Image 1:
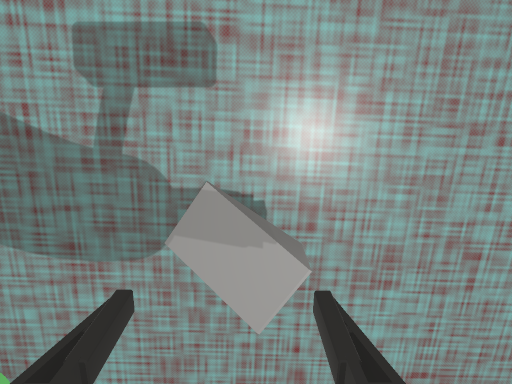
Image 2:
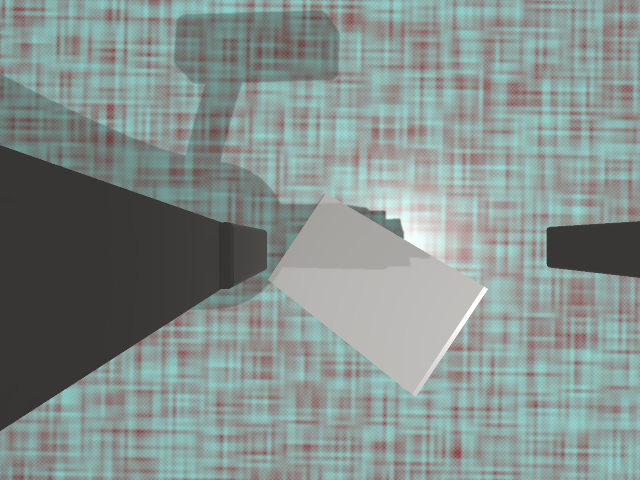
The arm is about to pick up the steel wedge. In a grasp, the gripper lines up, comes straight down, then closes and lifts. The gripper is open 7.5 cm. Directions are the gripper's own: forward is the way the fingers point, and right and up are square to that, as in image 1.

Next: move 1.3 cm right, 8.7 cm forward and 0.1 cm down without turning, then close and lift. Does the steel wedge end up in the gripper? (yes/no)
no

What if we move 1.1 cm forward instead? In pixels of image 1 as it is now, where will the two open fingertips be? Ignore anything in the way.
[142, 286] and [308, 287]

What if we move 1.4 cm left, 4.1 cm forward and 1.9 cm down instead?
[138, 286] and [271, 286]

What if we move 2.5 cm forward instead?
[152, 270] and [303, 271]

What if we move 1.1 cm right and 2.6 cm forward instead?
[175, 268] and [325, 269]

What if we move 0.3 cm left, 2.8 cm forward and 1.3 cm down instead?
[149, 289] and [295, 290]

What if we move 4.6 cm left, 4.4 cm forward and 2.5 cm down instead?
[84, 292] and [215, 293]

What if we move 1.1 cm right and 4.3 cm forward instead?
[182, 253] and [317, 254]
